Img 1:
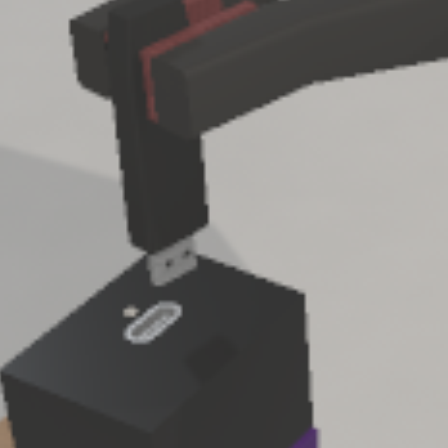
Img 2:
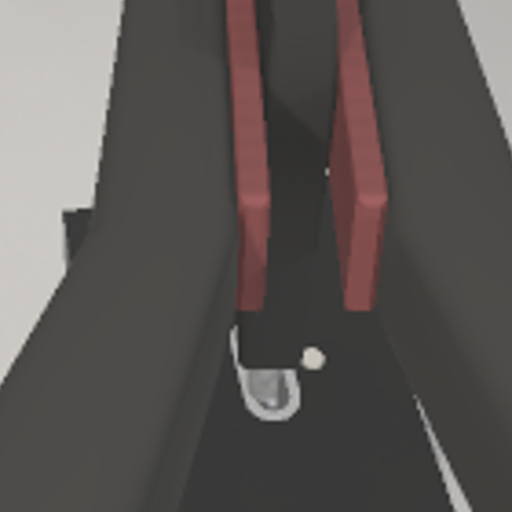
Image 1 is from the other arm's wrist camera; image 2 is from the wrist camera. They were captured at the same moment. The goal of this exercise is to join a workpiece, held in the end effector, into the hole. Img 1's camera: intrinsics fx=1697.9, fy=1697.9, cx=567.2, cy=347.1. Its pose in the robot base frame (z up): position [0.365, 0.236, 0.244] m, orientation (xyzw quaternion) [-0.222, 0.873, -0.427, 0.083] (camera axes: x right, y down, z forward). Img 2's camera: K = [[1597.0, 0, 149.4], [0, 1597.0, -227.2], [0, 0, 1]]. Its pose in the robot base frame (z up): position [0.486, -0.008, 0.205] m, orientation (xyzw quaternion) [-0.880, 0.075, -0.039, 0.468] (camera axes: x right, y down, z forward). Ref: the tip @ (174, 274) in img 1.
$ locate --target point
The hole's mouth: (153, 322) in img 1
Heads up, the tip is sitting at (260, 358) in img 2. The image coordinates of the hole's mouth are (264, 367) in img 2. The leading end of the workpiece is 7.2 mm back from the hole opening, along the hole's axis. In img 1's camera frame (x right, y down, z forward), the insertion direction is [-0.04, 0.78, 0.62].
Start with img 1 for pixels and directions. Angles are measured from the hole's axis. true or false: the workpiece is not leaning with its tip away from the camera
true
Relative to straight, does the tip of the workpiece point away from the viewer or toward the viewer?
toward
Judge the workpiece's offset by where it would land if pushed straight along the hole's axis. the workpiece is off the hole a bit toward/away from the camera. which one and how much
away, 2.0 mm
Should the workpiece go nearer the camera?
Yes
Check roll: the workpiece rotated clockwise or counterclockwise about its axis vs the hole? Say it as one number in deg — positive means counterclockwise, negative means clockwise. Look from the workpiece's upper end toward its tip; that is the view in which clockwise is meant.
-10
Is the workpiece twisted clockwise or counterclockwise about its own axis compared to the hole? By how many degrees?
Clockwise, 10°
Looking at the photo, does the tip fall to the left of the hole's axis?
No
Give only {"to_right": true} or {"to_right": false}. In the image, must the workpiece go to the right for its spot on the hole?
{"to_right": false}
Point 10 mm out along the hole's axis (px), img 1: (146, 269)
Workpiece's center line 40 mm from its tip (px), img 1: (149, 33)
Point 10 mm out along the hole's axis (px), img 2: (269, 295)
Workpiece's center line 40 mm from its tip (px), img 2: (296, 19)
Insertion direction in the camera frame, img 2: [0.00, 0.83, 0.56]
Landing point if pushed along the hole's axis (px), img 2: (257, 410)
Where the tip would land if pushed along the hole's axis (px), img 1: (178, 311)
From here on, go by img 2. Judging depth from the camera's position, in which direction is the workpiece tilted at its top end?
Toward the camera's position
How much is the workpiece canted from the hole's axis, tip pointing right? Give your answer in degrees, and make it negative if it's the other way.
-2
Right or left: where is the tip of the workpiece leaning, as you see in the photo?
left
